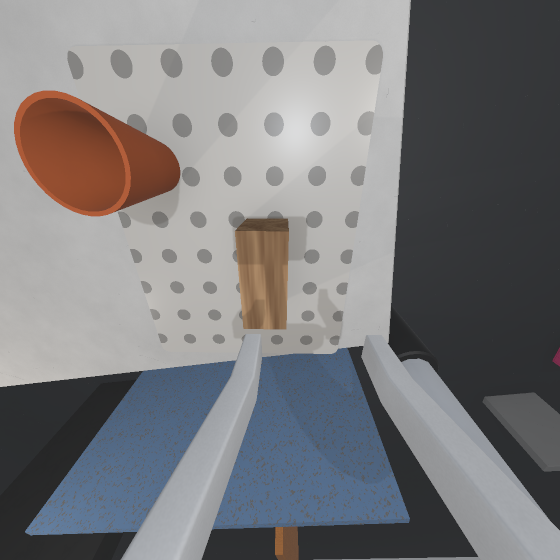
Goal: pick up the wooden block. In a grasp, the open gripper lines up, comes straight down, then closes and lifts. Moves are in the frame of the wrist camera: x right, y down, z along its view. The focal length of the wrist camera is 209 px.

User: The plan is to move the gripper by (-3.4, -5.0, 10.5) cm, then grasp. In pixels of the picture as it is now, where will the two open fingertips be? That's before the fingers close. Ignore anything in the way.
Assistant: (240, 271) and (295, 271)

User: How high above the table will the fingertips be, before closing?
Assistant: 4.7 cm

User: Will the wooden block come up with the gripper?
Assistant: Yes.

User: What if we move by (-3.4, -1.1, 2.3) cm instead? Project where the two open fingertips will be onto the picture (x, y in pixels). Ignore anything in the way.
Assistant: (218, 320) and (304, 321)

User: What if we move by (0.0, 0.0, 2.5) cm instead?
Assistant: (264, 335) and (349, 335)
